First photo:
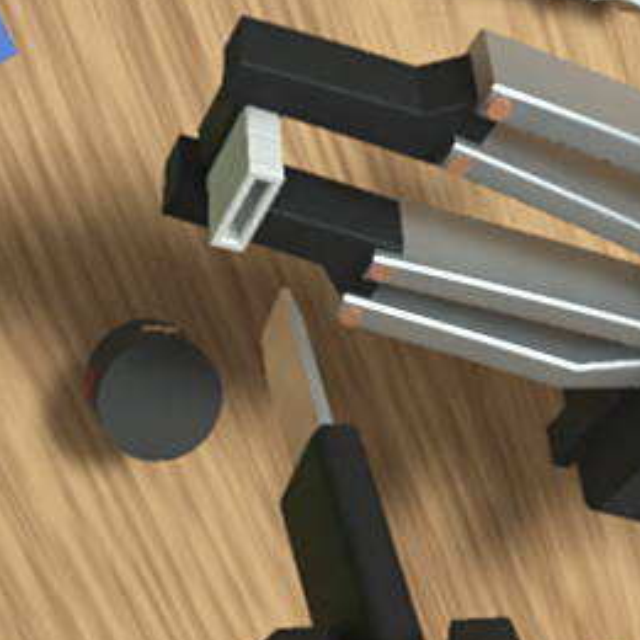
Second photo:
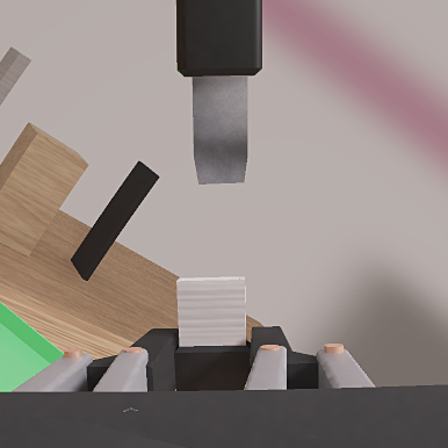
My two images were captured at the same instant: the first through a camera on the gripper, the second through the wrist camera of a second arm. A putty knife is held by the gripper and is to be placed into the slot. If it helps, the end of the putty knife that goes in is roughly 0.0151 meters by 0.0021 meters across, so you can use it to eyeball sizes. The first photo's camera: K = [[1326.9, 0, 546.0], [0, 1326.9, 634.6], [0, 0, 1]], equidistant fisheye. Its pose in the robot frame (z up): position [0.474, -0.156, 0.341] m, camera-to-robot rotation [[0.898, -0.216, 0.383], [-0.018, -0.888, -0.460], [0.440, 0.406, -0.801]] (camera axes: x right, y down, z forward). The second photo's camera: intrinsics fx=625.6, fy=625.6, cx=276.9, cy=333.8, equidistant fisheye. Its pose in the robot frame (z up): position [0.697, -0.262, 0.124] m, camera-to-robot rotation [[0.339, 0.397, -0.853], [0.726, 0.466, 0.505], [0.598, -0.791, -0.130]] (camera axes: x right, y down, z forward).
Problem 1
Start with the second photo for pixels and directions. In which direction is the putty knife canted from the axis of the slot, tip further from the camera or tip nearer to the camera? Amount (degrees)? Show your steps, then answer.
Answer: If it were straight, the putty knife would be seen about 91° from end-on
It's seen about 82° from end-on
Its rear end leans 91 - 82 = 9° nearer to the camera, so its tip points further from the camera
Final answer: 9° further

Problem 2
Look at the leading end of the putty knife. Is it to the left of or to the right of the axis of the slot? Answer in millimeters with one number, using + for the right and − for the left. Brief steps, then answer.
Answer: Tip at (221, 183), slot at (211, 278)
Gap along the axis ≈ 27.5 mm
Pushed straight in, it lands at (223, 279)
Its miss has a component of 12.1 px to the right
Scale that way ≈ 3.46 px/mm
Offset = 12.1 / 3.46 = 3.5 mm
Final answer: 3.5

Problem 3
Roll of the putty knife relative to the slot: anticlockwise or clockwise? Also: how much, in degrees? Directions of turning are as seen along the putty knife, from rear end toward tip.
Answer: 8° anticlockwise

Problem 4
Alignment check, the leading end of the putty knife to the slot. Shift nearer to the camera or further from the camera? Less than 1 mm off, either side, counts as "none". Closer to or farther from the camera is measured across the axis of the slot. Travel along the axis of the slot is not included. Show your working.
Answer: The second photo: tip at (221, 183), slot at (211, 278)
The first photo: tip at (274, 312), slot at (246, 212)
Let g be the gap along the axis, d the offset away from the second photo's camera, and s the offset to the right in the second photo
s ≈ 3.5 mm
In the second photo it looks 26.9 mm out along the axis: 0.99 g + 0.14 d = 26.9
In the first photo it looks 3.7 mm across the axis (right is positive): -0.93 d + 0.36 s = 3.7
Solving: g = 27.5 mm, d = -2.6 mm
Final answer: Further
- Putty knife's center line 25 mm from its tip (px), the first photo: (307, 431)
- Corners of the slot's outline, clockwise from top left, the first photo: (255, 180), (270, 184), (237, 243), (222, 239)
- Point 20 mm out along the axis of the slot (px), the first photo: (251, 291)
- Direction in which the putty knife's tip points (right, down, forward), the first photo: [-0.31, -0.88, 0.36]
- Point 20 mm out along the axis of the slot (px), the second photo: (209, 209)
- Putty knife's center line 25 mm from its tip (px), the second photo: (219, 95)
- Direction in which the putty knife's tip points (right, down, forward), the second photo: [0.00, 0.93, 0.38]
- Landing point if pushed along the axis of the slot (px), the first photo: (265, 201)

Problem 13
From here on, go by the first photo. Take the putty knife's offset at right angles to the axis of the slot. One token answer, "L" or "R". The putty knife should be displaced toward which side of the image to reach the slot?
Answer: L

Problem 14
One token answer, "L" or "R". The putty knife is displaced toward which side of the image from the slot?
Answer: R

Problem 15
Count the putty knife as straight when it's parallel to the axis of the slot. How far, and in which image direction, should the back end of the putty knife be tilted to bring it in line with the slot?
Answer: 8° to the left
